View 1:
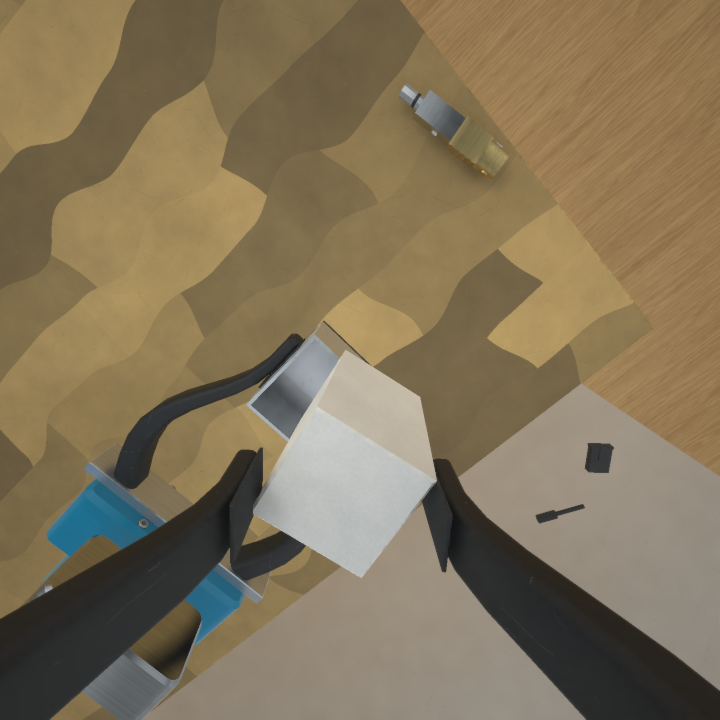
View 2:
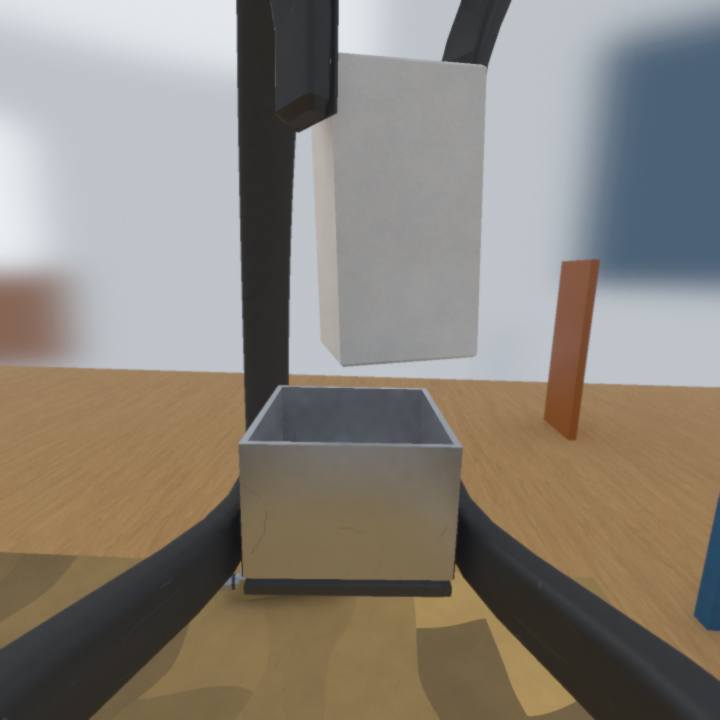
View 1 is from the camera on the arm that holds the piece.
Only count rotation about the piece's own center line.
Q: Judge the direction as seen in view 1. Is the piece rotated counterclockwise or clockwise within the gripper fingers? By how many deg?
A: 29° clockwise
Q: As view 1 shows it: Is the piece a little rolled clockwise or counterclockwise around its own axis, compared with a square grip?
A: clockwise
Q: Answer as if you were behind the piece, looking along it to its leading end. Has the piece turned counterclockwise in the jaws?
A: no
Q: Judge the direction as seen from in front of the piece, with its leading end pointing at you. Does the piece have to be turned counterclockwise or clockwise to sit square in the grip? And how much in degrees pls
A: 29° clockwise
